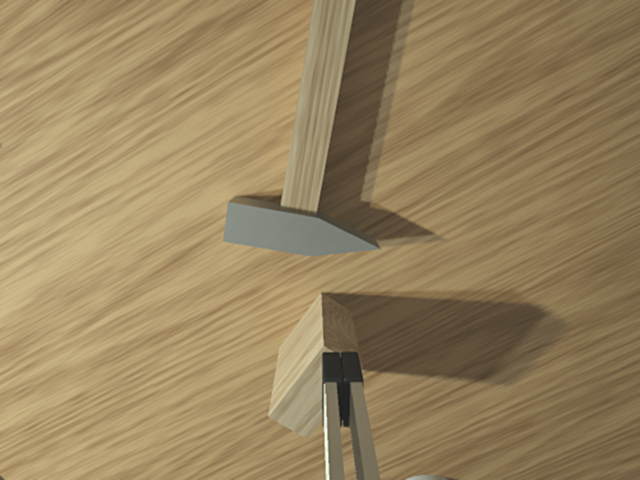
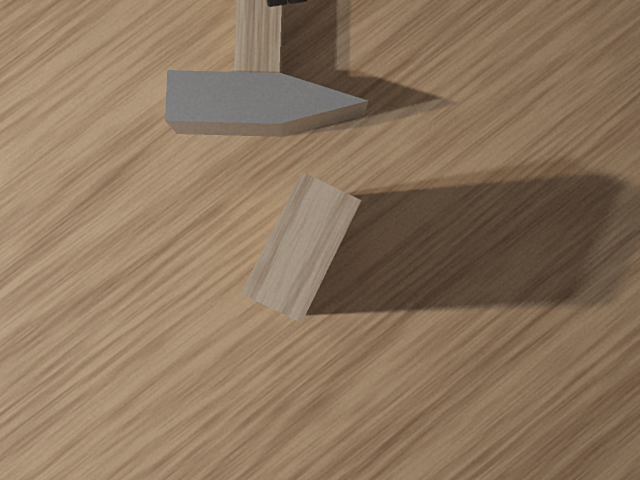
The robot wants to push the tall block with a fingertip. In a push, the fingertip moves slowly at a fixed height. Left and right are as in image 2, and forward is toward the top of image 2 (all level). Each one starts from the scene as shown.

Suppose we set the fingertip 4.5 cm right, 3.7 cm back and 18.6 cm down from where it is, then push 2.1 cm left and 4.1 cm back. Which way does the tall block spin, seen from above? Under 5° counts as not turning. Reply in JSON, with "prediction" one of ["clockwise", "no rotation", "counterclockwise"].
{"prediction": "clockwise"}

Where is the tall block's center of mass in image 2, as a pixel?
(303, 252)

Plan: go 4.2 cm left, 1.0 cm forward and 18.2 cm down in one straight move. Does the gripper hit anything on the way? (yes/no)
yes

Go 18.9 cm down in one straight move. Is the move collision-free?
No.

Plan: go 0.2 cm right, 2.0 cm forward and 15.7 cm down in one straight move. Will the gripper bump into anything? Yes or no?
No

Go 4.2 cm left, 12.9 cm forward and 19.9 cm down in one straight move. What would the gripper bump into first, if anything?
The hammer
